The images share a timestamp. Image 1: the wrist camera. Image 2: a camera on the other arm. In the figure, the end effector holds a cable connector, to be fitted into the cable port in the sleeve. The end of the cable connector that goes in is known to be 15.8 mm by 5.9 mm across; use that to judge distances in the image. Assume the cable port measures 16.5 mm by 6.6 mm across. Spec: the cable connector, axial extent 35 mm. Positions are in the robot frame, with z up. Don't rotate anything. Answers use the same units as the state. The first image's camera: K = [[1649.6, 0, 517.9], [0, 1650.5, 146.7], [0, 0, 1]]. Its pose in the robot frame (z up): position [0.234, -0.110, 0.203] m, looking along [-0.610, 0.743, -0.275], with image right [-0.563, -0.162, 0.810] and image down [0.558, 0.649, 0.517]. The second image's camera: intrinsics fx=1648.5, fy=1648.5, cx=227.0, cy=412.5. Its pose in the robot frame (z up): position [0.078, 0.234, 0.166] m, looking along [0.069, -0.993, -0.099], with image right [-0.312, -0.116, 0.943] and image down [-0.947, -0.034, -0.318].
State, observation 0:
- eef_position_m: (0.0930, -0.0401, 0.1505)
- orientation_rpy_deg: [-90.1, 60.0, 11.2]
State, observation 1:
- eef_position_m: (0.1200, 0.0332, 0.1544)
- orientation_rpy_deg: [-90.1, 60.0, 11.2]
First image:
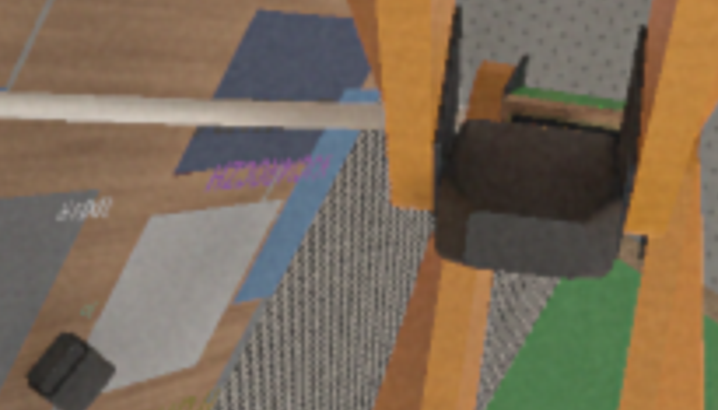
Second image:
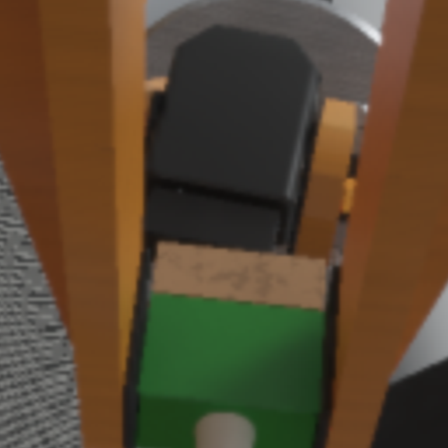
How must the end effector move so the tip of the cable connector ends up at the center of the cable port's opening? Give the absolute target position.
(0.1160, 0.0344, 0.1576)
